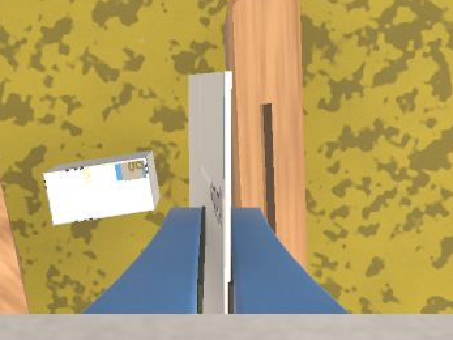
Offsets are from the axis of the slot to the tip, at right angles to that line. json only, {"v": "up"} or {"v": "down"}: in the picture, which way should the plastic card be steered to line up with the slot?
{"v": "down"}
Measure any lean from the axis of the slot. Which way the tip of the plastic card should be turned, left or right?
It should be turned to the right.
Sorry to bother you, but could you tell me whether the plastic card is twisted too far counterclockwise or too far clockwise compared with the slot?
Clockwise
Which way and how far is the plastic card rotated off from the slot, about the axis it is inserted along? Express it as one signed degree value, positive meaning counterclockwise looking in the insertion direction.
-3°
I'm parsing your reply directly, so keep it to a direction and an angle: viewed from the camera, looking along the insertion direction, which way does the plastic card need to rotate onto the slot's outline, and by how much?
counterclockwise 3°
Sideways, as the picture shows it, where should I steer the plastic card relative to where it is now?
Further right
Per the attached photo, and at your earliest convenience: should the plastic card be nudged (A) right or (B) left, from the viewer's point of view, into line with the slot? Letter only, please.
A
